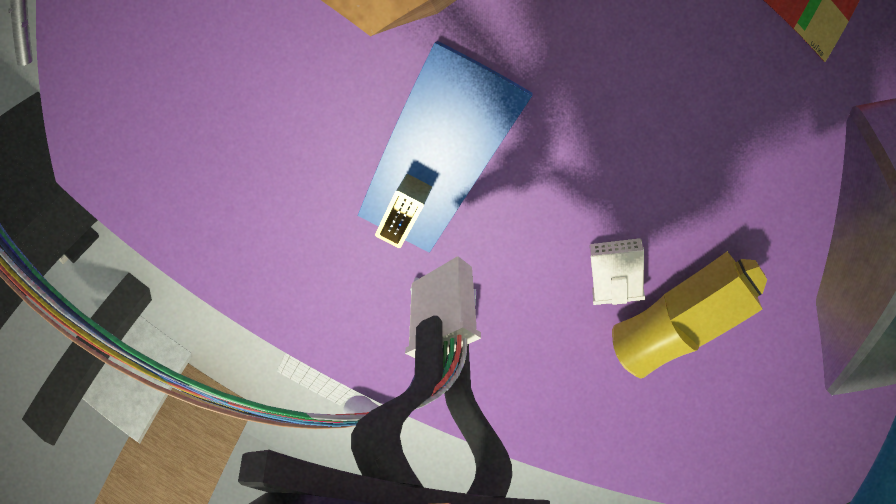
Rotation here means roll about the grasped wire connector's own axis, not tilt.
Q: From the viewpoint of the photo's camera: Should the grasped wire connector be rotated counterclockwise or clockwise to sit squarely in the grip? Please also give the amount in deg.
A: Clockwise, 3 deg
